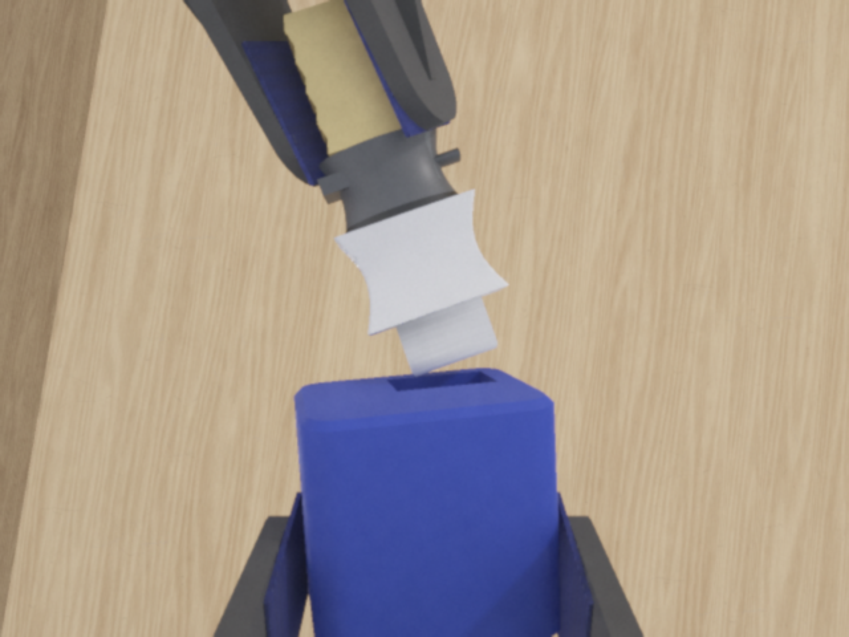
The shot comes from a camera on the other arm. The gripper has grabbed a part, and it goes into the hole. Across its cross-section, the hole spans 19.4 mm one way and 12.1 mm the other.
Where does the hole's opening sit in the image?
(440, 380)

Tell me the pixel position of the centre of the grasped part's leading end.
(454, 361)

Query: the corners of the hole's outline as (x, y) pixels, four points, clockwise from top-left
(386, 379), (480, 371), (498, 381), (397, 391)

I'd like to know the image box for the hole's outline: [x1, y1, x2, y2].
[386, 371, 498, 391]

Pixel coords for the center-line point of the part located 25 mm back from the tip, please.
(412, 241)

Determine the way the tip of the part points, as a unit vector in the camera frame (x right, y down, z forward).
[0.34, 0.94, -0.02]

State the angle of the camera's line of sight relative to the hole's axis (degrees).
79

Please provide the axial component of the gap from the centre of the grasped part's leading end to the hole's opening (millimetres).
3.1

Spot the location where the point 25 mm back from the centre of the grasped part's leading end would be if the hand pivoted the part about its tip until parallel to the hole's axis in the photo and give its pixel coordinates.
(448, 233)

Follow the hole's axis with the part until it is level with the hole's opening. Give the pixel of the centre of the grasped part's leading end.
(455, 376)

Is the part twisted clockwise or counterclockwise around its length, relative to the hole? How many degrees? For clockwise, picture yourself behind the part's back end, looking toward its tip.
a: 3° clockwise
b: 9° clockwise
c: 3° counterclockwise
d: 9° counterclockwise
b

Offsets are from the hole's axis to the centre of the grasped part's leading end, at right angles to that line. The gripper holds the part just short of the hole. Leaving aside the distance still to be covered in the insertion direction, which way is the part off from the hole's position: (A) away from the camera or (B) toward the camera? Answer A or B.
A

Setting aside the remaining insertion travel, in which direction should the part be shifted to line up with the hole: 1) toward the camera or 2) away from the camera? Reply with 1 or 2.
1

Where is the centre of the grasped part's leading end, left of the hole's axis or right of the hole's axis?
Right

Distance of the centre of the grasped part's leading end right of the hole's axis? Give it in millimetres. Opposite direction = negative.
+2.8

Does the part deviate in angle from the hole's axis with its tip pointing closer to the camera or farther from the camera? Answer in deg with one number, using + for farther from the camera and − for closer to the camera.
-7

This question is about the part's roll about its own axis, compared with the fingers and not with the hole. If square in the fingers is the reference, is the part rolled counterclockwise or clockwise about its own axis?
Counterclockwise

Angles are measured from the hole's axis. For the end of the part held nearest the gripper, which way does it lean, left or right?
left

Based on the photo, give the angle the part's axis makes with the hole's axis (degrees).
18
